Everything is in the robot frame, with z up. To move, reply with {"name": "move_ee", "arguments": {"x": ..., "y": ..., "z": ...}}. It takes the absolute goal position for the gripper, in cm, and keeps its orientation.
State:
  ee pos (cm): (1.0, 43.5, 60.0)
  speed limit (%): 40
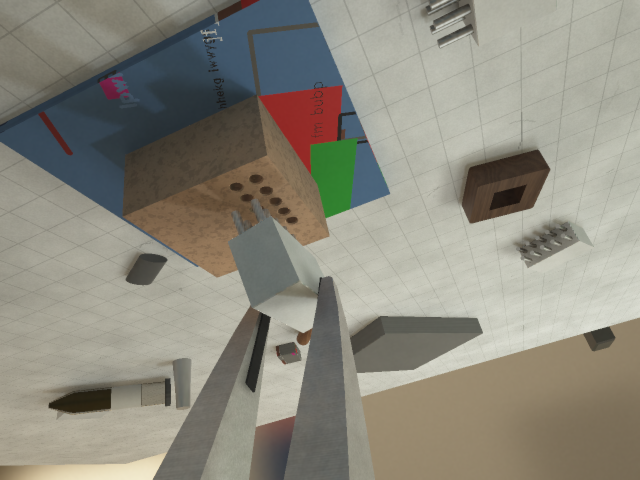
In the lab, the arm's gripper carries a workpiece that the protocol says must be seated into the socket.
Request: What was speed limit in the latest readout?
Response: 40%
